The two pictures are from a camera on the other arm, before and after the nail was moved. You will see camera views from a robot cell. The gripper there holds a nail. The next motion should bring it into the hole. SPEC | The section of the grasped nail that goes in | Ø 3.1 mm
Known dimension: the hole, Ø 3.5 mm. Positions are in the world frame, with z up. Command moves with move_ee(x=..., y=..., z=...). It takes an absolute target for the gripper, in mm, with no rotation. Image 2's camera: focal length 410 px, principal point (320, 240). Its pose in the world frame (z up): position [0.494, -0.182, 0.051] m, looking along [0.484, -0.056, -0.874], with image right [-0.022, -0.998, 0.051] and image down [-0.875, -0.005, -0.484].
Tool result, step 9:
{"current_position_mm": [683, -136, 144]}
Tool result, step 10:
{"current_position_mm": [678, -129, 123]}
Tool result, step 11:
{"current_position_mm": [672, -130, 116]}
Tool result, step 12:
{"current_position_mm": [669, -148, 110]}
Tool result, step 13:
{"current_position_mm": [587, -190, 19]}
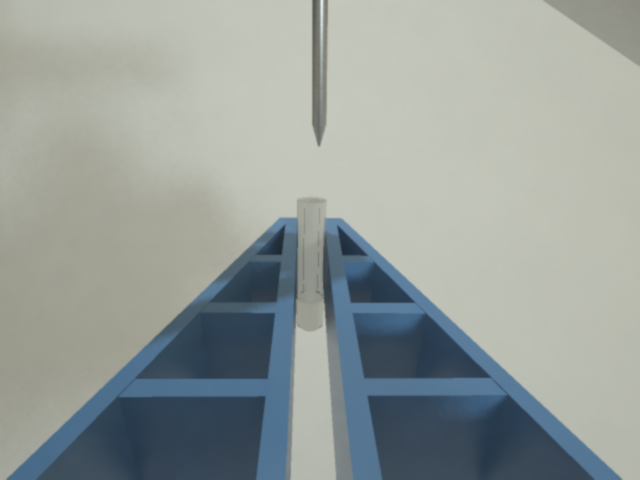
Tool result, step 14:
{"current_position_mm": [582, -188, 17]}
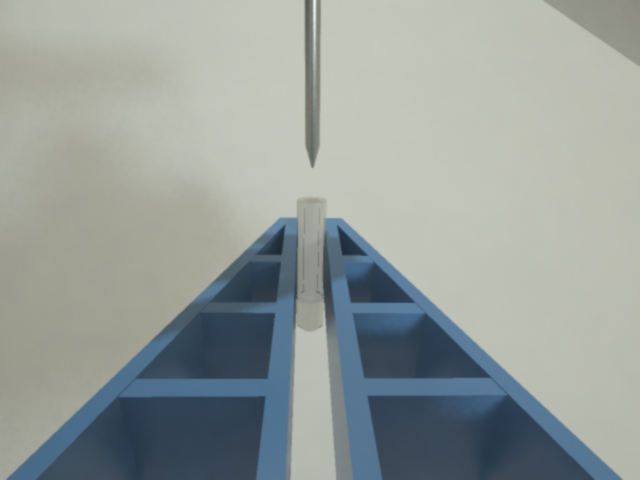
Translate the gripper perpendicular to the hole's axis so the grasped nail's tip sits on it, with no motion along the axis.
move_ee(x=582, y=-188, z=17)

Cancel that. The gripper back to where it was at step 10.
move_ee(x=678, y=-129, z=123)
